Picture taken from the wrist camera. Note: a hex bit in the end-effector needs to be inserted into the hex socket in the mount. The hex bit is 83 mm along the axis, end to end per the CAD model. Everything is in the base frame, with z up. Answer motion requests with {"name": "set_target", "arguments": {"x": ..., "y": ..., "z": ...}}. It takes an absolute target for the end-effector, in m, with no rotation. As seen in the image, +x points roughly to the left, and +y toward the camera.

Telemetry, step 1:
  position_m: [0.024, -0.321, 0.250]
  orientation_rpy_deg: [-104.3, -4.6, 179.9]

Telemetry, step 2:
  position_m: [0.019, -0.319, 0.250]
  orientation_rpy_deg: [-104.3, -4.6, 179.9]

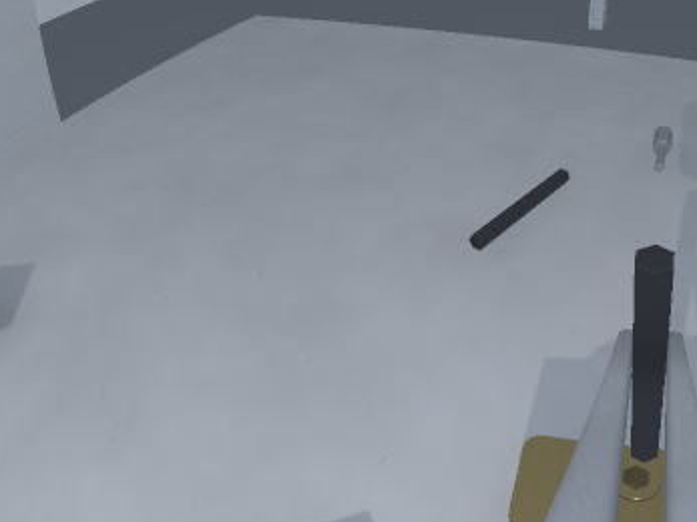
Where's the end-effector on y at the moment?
-0.319
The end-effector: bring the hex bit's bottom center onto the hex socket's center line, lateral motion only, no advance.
{"name": "set_target", "arguments": {"x": 0.020, "y": -0.317, "z": 0.250}}
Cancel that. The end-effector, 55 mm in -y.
{"name": "set_target", "arguments": {"x": 0.019, "y": -0.374, "z": 0.250}}
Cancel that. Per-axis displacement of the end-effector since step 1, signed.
[-0.005, 0.002, 0.000]
